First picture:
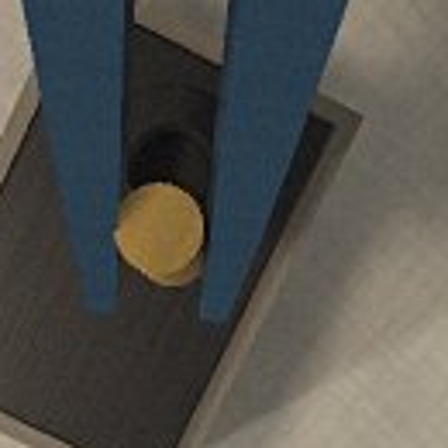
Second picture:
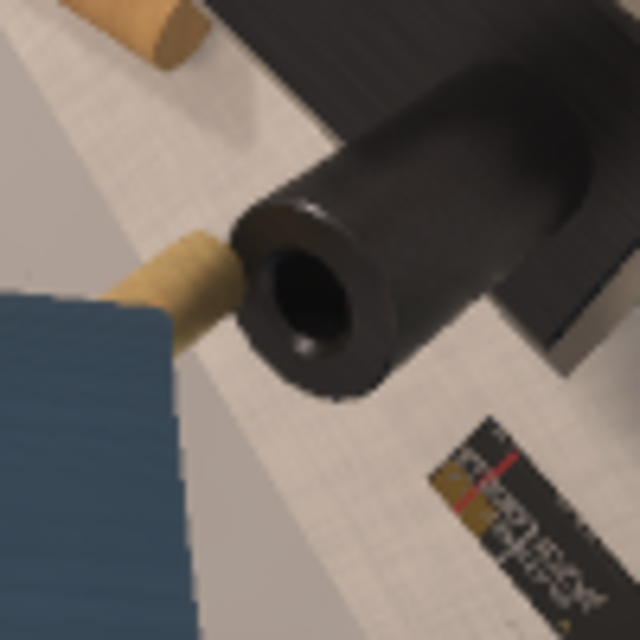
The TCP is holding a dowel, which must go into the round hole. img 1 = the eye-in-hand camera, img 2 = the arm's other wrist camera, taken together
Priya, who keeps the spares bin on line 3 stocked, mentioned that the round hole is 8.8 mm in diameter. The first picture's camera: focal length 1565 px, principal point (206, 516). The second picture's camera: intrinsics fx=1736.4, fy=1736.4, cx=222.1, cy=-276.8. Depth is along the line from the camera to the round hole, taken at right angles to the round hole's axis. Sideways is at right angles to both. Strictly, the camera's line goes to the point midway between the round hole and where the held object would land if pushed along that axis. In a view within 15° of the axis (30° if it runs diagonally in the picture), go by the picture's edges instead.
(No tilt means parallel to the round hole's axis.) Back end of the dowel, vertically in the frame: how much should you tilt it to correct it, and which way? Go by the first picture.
4°, down
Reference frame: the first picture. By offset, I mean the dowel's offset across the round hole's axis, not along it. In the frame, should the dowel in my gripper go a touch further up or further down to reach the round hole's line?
up
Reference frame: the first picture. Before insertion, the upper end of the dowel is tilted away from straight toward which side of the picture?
Left
